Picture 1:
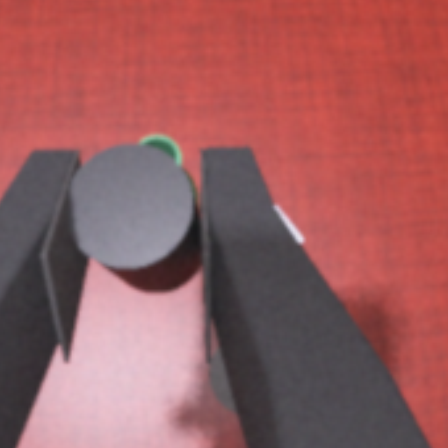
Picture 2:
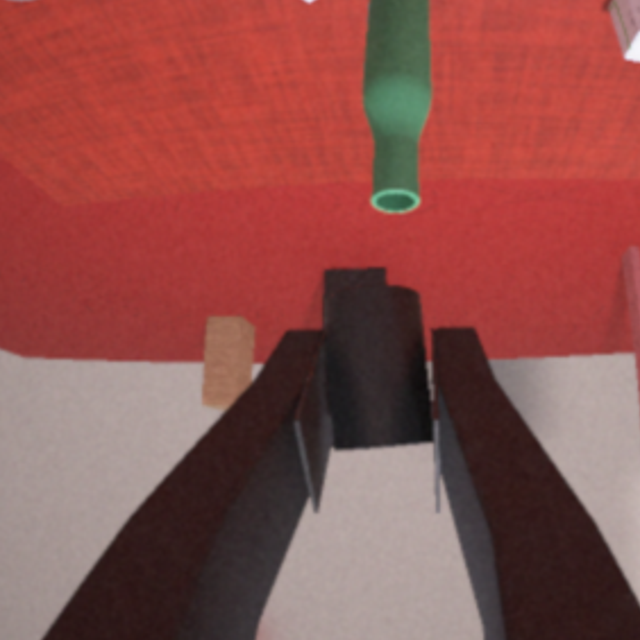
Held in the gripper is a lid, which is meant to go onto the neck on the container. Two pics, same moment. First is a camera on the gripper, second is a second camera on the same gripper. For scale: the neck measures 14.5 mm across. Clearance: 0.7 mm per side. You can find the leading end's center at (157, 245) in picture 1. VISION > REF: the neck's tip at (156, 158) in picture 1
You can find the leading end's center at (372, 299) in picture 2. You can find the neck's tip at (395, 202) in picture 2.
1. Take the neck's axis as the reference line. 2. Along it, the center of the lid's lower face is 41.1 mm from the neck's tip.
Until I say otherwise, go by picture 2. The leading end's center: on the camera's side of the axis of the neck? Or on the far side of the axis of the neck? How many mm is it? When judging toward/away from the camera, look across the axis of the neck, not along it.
Camera's side, 33.1 mm

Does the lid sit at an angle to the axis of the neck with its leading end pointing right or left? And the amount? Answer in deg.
Left, 5°
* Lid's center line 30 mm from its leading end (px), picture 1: (129, 206)
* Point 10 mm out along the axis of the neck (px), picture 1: (153, 146)
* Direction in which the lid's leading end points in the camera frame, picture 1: [0.07, 0.42, 0.91]
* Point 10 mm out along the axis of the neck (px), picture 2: (395, 232)
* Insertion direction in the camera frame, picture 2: [-0.03, -0.95, 0.31]
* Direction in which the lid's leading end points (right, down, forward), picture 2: [-0.11, -0.95, 0.29]
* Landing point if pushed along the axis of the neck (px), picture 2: (376, 140)
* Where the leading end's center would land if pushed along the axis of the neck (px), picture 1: (167, 273)
